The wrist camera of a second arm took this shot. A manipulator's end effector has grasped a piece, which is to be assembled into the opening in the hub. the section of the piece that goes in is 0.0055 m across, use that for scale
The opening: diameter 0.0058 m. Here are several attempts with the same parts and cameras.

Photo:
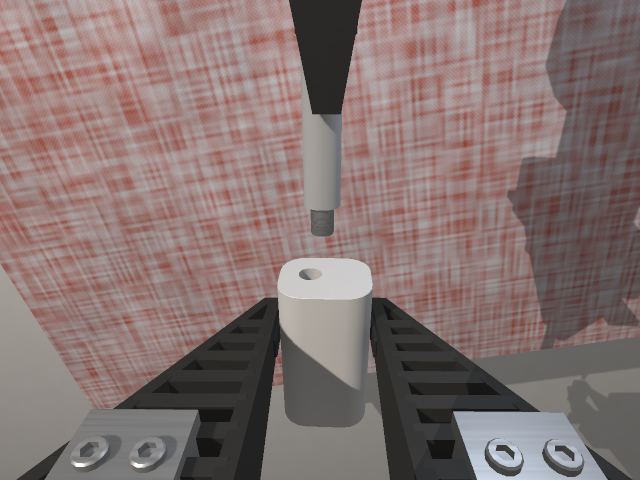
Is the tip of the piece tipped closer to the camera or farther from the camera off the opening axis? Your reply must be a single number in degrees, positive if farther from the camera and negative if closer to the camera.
0
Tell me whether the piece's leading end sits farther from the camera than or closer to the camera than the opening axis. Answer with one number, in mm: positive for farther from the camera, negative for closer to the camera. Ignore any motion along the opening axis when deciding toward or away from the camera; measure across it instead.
-0.1
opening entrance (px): [310, 274]

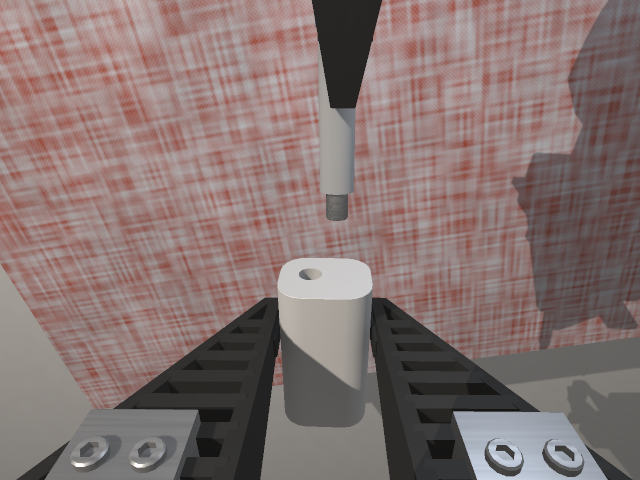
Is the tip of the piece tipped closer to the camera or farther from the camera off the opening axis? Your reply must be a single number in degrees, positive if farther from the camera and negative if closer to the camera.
-5
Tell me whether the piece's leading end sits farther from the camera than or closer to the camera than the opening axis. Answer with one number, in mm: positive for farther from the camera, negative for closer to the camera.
+6.9
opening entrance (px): [310, 274]
